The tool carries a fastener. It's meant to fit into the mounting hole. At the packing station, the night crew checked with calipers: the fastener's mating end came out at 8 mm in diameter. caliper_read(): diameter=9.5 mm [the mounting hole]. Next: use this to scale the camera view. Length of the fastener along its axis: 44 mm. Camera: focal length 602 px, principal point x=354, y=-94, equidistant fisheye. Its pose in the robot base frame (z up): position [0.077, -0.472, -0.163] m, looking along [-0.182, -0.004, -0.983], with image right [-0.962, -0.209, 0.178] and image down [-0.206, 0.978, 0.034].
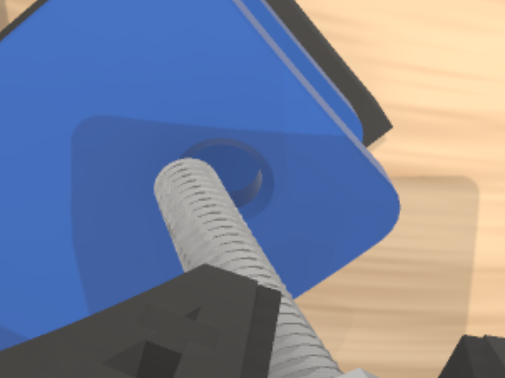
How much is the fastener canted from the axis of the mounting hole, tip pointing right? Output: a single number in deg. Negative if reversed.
-18

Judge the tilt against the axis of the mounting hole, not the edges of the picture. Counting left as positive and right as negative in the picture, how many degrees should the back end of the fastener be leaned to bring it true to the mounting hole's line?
18°

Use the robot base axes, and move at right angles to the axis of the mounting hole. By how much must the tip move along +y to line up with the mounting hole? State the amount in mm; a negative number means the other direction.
0.6

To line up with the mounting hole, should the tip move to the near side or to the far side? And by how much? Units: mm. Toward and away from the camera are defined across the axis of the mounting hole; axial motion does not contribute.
0.8 mm to the far side

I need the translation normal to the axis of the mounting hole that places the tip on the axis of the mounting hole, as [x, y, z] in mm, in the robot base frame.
[-4.4, 0.6, 0.0]

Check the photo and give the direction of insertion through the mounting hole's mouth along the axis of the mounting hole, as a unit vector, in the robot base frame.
[0.00, 0.00, -1.00]

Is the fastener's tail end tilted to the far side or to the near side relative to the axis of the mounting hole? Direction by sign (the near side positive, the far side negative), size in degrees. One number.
-2

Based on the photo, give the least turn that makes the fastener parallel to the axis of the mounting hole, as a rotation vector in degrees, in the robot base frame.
[2, 19, 0]
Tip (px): x=185, y=185
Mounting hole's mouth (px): x=223, y=183
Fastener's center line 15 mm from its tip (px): x=224, y=264
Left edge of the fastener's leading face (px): x=153, y=185
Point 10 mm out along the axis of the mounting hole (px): x=221, y=225
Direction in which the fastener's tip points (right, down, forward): [-0.47, -0.12, 0.87]
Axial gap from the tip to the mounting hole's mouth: 3.2 mm
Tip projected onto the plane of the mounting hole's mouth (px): x=188, y=173
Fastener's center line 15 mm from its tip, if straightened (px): x=174, y=257
